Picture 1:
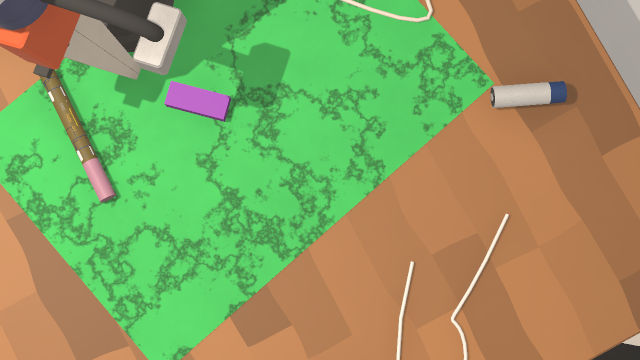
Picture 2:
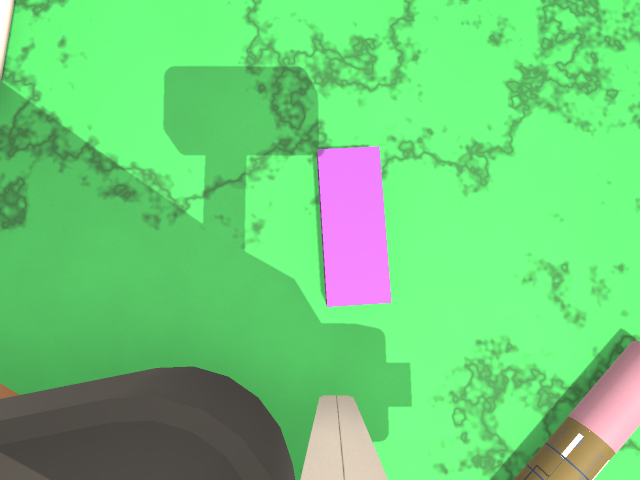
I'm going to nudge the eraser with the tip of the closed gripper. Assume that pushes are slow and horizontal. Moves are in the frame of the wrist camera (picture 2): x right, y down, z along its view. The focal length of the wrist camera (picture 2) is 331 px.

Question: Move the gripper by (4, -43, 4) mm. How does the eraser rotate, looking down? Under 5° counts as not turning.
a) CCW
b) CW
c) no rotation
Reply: c

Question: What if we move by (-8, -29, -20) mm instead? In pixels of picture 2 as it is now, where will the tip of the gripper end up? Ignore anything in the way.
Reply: (314, 341)

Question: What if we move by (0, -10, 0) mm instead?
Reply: (335, 376)
